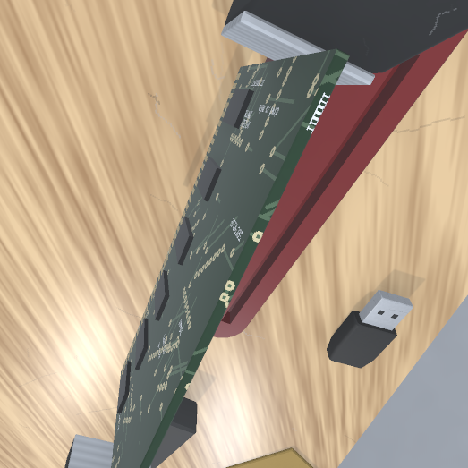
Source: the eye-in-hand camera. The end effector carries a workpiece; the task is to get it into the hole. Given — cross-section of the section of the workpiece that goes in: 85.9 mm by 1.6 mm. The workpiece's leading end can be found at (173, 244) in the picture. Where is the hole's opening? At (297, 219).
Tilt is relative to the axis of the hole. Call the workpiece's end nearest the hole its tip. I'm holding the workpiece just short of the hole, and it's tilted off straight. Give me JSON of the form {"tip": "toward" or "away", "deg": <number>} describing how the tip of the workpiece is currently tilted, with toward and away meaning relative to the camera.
{"tip": "away", "deg": 13.2}
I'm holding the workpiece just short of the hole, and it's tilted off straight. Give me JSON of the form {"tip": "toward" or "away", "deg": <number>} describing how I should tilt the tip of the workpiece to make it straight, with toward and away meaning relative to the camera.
{"tip": "toward", "deg": 13.2}
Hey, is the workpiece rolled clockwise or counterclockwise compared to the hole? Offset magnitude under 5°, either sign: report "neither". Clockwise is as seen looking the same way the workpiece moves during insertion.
neither
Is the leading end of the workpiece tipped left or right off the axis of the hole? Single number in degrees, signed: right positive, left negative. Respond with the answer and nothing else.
-9.2
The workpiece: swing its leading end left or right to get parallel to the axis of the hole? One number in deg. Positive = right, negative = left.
9.2
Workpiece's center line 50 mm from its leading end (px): (189, 351)
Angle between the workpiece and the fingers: 0.0°
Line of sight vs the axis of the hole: 31.9°
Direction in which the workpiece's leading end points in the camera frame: [-0.06, -0.46, 0.88]
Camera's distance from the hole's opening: 12.3 cm
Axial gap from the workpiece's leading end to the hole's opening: 11.9 mm
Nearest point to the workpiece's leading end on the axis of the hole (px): (303, 243)
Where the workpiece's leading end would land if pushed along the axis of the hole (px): (177, 220)
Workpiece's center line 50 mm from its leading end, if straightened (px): (151, 406)
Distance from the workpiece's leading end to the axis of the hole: 33.0 mm
